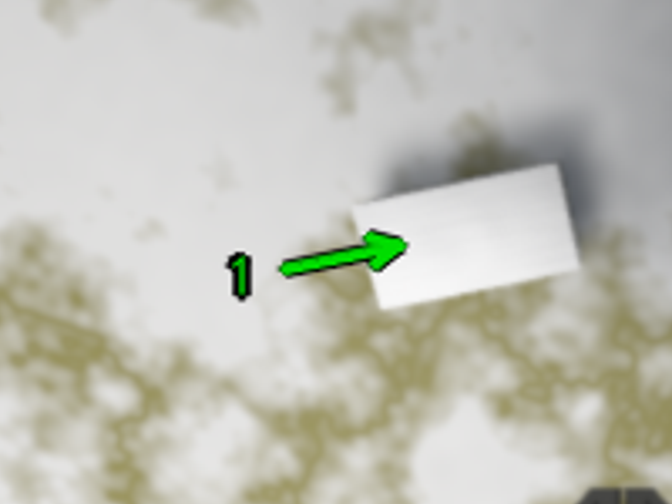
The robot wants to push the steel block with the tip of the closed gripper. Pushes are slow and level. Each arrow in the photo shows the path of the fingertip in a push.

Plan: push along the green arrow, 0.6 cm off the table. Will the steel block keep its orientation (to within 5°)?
Yes.
